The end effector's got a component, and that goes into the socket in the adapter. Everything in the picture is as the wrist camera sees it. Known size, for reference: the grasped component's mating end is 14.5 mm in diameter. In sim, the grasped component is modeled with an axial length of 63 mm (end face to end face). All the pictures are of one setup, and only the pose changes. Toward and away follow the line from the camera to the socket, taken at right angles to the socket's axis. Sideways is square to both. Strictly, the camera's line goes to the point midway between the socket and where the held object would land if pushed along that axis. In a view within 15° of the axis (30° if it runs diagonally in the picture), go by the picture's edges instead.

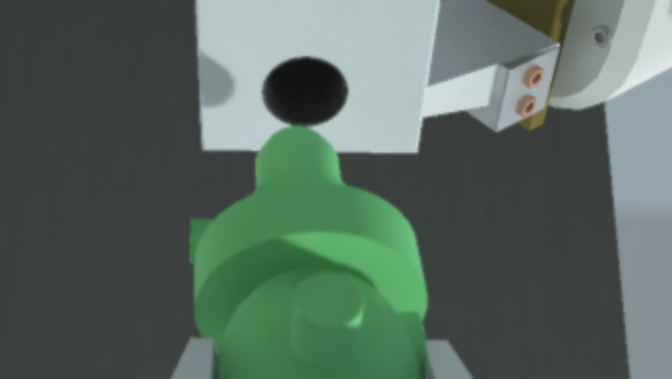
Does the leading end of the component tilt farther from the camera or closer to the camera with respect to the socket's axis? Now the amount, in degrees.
3° closer
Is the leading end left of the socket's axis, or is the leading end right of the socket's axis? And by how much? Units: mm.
2.0 mm left
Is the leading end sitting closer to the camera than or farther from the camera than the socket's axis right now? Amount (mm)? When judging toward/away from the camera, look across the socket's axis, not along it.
3.9 mm farther
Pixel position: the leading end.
x=295, y=148
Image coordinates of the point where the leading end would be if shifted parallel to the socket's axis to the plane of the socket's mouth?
x=294, y=109
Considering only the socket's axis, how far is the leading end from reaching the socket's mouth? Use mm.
11.5 mm

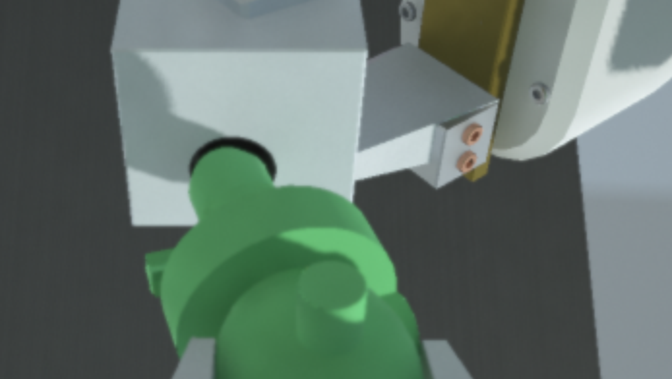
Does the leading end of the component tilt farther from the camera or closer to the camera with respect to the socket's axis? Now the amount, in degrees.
4° farther
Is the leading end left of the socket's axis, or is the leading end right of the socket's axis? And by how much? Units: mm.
1.9 mm left
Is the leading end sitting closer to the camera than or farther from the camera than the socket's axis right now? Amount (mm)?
1.1 mm closer
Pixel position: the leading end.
x=222, y=172
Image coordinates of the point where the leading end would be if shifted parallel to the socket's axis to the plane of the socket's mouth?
x=222, y=165
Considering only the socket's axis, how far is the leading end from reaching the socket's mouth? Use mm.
1.7 mm

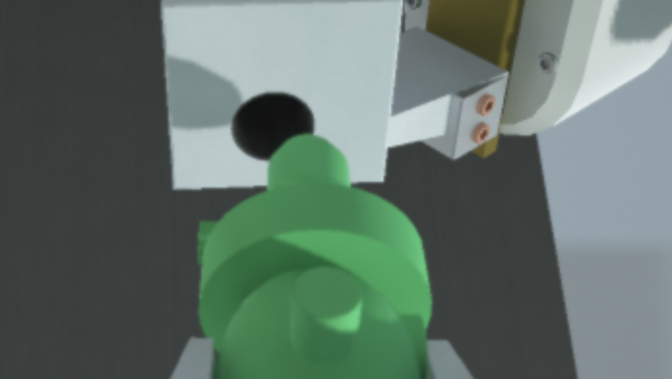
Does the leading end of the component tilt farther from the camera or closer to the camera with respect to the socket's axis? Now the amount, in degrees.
3° closer
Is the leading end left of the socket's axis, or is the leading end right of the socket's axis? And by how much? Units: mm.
5.4 mm right
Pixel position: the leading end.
x=307, y=157
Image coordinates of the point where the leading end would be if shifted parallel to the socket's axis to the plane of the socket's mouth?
x=301, y=124
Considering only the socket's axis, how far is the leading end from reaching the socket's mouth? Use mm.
10.8 mm

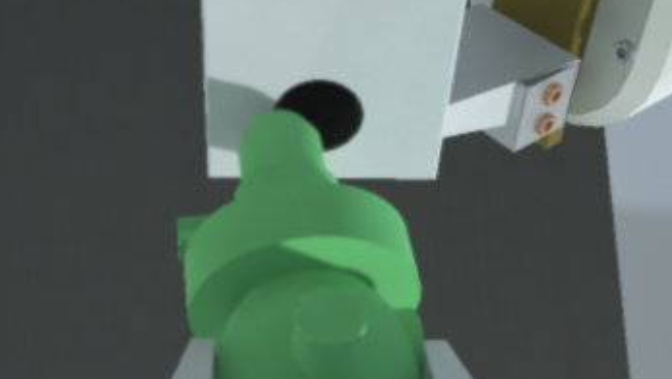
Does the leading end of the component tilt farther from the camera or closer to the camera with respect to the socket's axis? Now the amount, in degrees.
8° closer
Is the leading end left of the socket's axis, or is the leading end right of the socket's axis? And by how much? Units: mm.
7.3 mm left
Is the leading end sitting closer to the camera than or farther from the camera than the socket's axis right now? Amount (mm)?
2.1 mm farther
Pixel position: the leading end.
x=276, y=132
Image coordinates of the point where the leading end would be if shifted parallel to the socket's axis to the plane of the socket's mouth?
x=276, y=128
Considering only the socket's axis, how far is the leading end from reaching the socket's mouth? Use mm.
1.1 mm

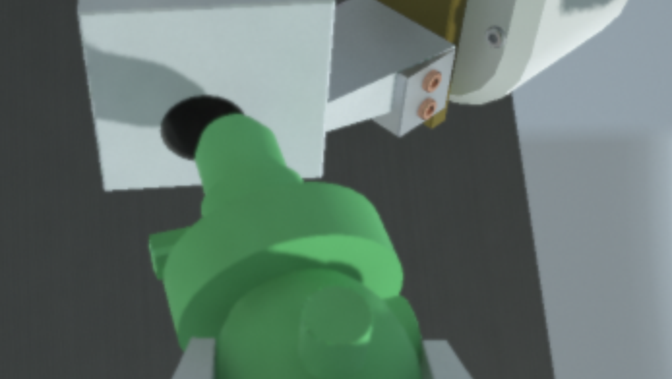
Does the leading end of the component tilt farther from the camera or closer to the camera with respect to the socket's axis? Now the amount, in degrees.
6° closer
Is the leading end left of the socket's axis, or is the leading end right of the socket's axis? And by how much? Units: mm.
4.5 mm right
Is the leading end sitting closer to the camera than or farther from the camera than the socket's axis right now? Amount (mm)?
3.6 mm closer
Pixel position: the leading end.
x=230, y=136
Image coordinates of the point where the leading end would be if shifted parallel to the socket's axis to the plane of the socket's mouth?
x=227, y=111
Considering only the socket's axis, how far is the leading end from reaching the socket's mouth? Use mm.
6.8 mm

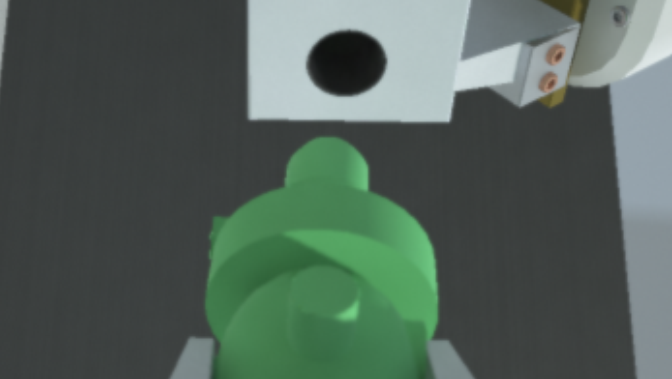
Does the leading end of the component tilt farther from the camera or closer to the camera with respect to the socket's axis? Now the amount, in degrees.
1° farther
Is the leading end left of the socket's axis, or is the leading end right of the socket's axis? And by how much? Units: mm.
4.6 mm left
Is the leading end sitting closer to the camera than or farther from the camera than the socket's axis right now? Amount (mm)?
2.7 mm farther
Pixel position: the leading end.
x=328, y=160
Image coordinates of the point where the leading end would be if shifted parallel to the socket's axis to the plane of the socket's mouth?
x=323, y=77
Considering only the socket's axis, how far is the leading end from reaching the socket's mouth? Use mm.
26.1 mm

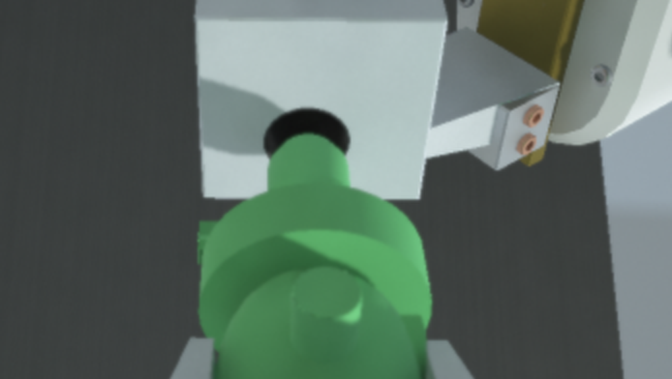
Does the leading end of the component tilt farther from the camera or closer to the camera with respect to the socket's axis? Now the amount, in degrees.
0°
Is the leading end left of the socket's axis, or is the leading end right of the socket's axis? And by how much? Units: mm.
0.0 mm
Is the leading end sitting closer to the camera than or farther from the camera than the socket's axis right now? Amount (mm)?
0.0 mm
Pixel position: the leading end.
x=307, y=157
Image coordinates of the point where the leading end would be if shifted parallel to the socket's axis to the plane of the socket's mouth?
x=306, y=142
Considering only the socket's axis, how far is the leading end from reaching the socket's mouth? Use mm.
4.4 mm

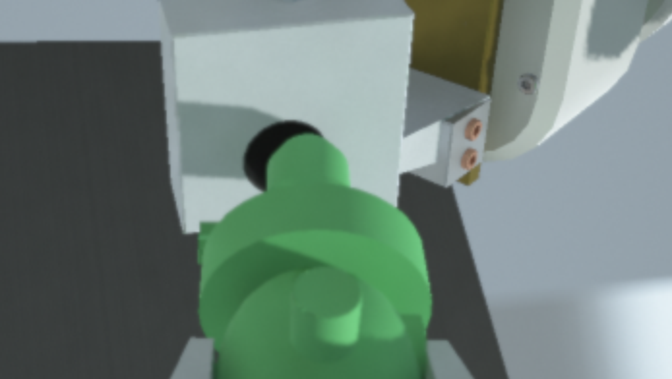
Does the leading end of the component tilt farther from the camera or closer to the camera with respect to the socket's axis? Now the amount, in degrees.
3° closer
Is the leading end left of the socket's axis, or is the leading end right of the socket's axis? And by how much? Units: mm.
3.6 mm right
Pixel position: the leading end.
x=307, y=157
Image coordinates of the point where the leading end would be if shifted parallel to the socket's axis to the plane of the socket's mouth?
x=304, y=150
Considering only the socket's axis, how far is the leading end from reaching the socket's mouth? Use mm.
2.5 mm
